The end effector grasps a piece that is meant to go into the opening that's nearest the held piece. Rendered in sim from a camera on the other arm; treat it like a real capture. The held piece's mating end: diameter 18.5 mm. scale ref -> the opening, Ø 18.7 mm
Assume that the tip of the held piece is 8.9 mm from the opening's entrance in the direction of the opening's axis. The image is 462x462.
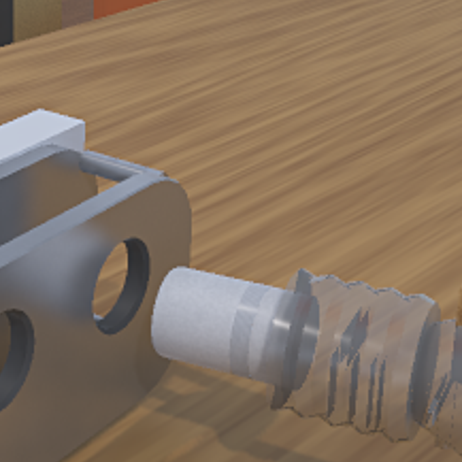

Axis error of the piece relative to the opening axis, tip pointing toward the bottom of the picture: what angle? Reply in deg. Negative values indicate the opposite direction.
6
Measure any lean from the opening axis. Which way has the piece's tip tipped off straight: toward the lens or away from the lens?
Toward the lens, by 7°.
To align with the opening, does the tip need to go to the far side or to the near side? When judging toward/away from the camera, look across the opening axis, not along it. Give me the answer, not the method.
near side
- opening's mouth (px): (122, 286)
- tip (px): (168, 310)
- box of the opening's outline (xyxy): [95, 242, 147, 330]
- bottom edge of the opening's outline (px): (107, 329)
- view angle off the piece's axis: 71°
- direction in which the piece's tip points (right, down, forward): [-0.85, -0.15, 0.50]
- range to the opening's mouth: 27.2 cm
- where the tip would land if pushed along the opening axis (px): (132, 297)
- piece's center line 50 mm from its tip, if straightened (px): (407, 397)
